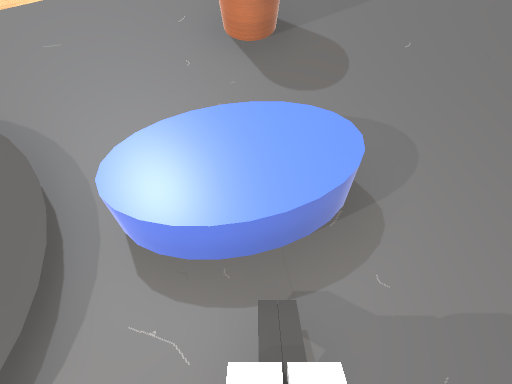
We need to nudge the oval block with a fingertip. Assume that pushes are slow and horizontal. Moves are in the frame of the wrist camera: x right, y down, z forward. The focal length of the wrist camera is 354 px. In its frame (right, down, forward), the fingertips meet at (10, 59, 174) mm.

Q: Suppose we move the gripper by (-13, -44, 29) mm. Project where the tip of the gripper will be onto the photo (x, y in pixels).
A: (250, 216)

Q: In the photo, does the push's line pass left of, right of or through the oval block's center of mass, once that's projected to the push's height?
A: Through it

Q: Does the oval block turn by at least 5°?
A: No.
